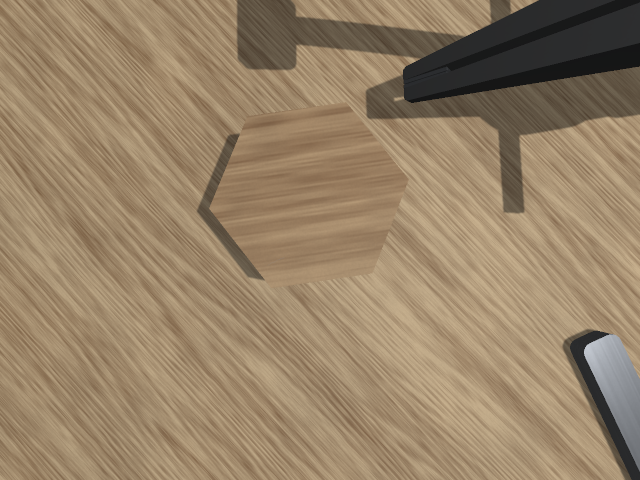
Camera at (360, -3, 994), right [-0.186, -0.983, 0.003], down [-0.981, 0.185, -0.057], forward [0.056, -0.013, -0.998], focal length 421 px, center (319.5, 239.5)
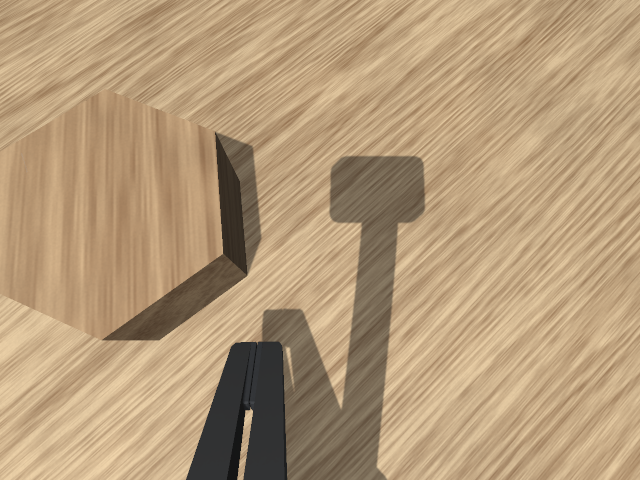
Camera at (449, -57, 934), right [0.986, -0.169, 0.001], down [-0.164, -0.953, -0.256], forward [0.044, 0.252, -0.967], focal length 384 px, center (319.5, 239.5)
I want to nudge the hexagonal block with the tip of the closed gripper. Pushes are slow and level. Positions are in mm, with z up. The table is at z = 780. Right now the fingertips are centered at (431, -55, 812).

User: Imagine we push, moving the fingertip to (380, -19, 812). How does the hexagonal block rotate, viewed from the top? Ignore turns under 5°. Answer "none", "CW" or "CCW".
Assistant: CW
